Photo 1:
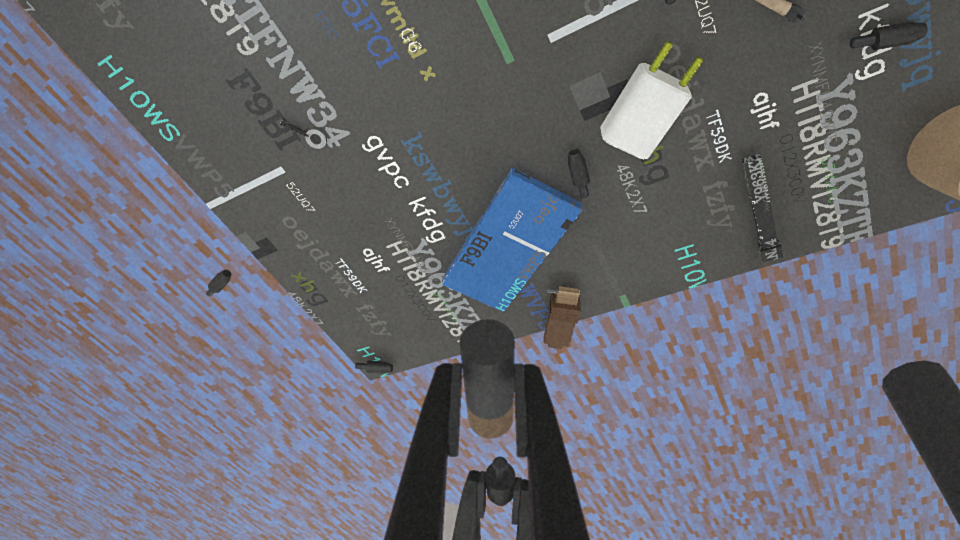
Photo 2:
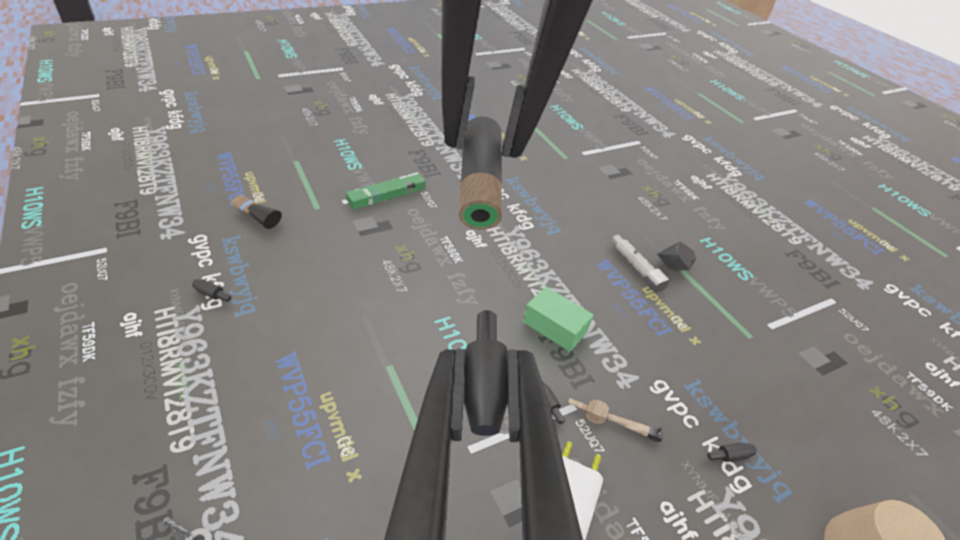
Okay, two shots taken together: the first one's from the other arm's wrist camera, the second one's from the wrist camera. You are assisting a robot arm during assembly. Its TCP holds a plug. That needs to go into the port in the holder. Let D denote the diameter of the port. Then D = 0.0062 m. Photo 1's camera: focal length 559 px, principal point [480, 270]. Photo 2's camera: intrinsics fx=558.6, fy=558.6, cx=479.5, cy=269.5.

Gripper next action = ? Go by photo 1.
Move the plug 2.5 mm left. Then guide it straight in.
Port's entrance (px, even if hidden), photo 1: [490, 416]
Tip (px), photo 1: [500, 463]
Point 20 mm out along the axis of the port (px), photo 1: [491, 445]
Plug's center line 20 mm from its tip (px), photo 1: [500, 484]
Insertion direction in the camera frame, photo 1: [-0.04, -0.66, -0.75]
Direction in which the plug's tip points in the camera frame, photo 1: [-0.04, -0.66, -0.75]
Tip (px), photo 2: [486, 313]
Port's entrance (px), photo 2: [480, 215]
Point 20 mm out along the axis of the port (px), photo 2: [479, 267]
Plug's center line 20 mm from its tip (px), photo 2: [486, 380]
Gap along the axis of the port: 35.4 mm
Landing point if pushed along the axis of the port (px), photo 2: [488, 217]
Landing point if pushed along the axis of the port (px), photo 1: [499, 415]
